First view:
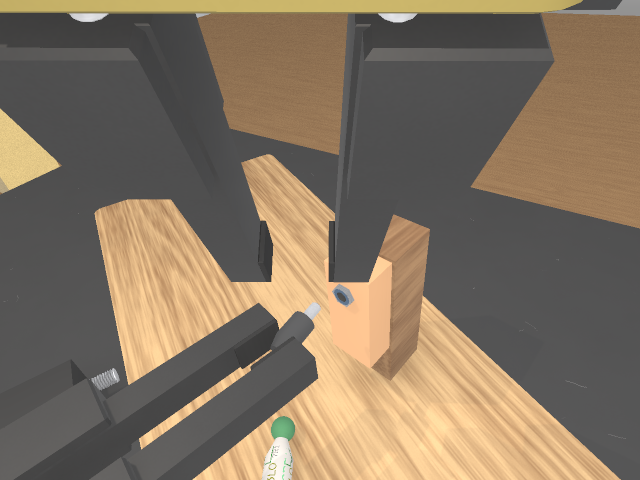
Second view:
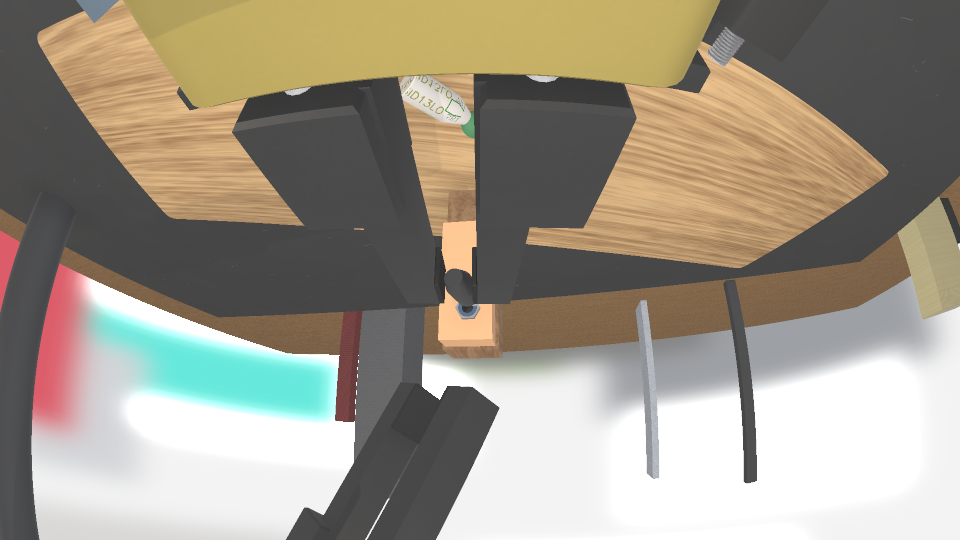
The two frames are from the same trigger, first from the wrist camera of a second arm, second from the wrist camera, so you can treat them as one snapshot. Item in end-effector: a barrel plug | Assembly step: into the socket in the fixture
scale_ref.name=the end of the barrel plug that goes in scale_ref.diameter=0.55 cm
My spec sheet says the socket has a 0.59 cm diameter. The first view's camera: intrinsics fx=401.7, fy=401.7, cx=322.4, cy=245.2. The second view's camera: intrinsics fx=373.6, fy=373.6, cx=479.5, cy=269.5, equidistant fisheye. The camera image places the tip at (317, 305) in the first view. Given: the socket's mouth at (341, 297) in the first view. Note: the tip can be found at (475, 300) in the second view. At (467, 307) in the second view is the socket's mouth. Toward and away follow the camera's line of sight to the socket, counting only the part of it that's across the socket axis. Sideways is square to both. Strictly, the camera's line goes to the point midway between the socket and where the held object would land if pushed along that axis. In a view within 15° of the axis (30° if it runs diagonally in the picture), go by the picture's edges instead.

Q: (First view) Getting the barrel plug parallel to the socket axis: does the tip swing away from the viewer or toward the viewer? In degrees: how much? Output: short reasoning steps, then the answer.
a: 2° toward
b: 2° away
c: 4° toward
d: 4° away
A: If it were straight, the barrel plug would be seen about 64° from end-on
It's seen about 60° from end-on
Its rear end leans 64 - 60 = 4° toward the viewer, so its tip points away from the viewer
So: c
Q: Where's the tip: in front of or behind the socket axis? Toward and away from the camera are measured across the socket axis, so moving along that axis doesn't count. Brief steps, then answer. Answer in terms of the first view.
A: The first view: tip at (317, 305), socket at (341, 297)
The second view: tip at (475, 300), socket at (467, 307)
Let g be the gap along the axis, d the offset away from the first view's camera, and s the offset downward in the first view
s ≈ -5.0 mm
In the first view it looks 11.7 mm out along the axis: 0.87 g + 0.49 d + 0.01 s = 11.7
In the second view it looks 4.6 mm across the axis (right is positive): 0.88 d - 0.48 s = 4.6
Solving: g = 12.1 mm, d = 2.5 mm
So: behind
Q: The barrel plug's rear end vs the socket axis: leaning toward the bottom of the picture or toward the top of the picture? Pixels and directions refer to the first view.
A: down
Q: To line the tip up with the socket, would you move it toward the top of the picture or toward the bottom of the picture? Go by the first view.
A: down
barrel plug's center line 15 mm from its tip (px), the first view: (299, 326)
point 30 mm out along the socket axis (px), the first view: (299, 335)
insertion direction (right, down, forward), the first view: [0.67, -0.52, 0.53]
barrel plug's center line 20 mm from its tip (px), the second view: (462, 287)
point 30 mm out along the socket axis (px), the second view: (456, 287)
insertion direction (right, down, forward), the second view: [0.13, 0.38, 0.92]
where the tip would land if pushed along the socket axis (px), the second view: (478, 308)
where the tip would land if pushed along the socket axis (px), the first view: (333, 291)
